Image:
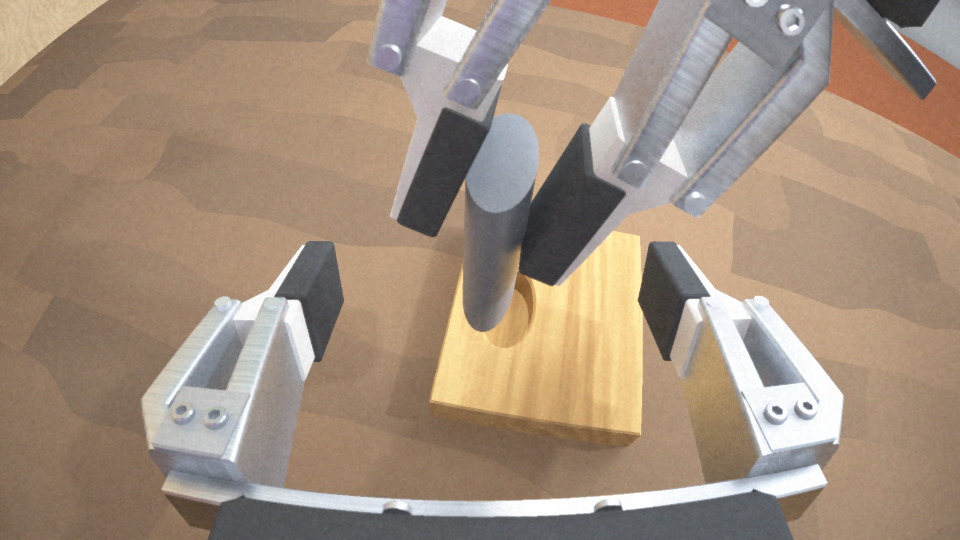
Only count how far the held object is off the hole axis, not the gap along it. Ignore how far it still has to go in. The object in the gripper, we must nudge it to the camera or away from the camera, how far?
Away from the camera, 11.0 mm.
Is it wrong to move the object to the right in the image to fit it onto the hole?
No
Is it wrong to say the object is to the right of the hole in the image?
Yes
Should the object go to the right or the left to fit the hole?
It should go to the right.
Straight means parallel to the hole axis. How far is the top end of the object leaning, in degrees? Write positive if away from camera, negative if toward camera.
-4°
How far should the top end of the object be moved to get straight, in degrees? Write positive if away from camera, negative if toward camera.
+4°
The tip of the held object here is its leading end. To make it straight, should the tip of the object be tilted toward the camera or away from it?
The tip should be tilted 4° toward the camera.
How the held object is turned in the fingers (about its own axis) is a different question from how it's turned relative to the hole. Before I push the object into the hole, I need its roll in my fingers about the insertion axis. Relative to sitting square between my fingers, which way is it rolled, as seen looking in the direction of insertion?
Counterclockwise
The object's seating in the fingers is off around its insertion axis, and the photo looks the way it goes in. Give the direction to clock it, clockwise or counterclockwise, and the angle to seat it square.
clockwise, 3°
